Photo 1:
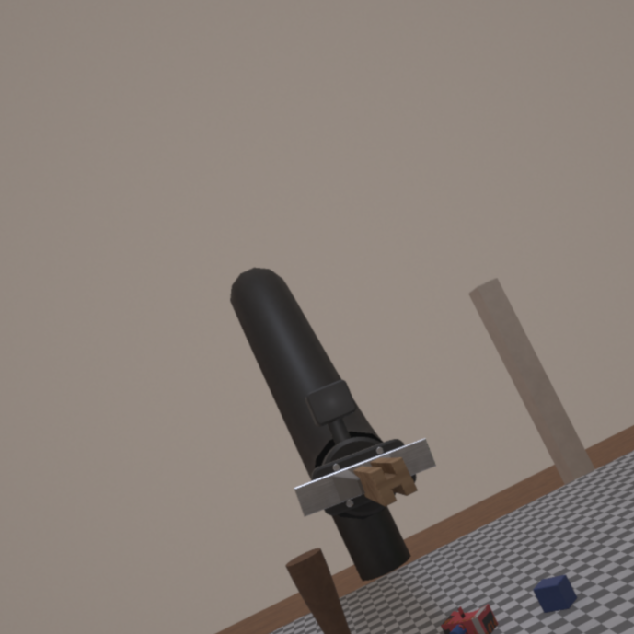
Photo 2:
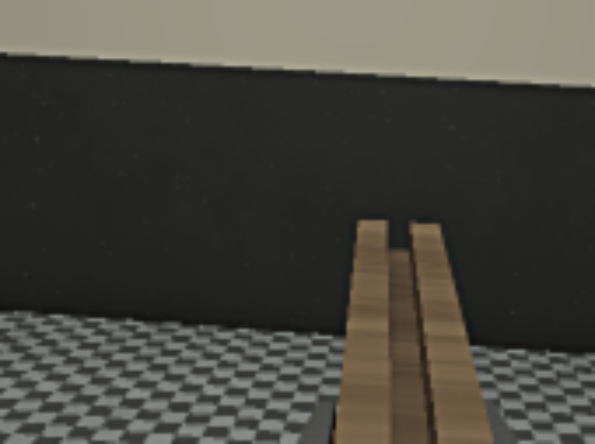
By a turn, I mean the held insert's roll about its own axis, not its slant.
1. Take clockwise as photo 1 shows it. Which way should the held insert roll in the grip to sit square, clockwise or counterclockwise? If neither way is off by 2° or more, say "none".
clockwise

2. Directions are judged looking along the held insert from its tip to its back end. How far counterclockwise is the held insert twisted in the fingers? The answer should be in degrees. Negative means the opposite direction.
5.0

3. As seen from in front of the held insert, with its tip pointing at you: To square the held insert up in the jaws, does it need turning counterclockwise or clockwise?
clockwise
